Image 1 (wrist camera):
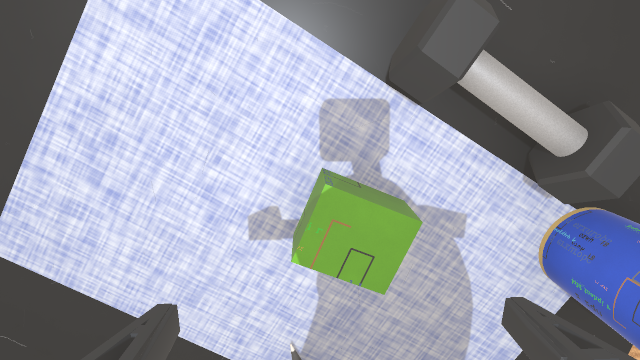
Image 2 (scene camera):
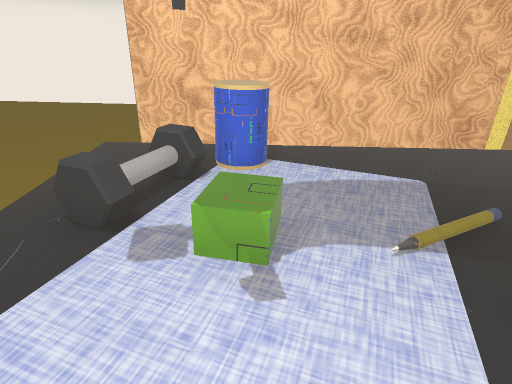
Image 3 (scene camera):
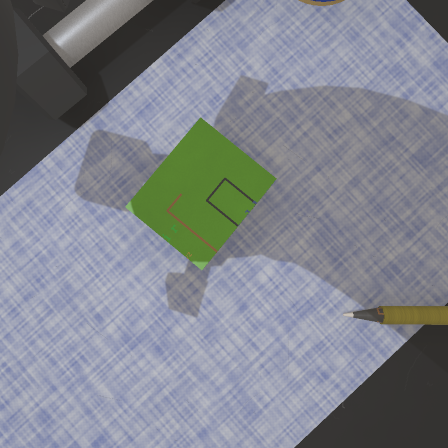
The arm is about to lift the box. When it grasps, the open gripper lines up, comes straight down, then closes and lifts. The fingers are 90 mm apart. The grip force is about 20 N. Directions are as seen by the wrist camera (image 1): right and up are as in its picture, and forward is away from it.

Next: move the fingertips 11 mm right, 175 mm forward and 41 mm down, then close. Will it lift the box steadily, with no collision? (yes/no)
no

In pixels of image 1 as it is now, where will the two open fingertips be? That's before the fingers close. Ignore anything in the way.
(284, 279) and (398, 277)

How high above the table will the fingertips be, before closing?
20 mm

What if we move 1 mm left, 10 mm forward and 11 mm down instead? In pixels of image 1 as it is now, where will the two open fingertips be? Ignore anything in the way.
(190, 341) and (484, 334)

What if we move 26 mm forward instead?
(210, 287) and (463, 282)

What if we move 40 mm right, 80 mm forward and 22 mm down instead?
(323, 297) and (497, 294)

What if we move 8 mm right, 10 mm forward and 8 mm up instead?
(218, 278) and (509, 274)

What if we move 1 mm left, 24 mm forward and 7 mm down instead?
(206, 310) and (464, 305)

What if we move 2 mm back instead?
(176, 320) and (506, 313)

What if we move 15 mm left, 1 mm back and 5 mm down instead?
(123, 335) and (452, 328)
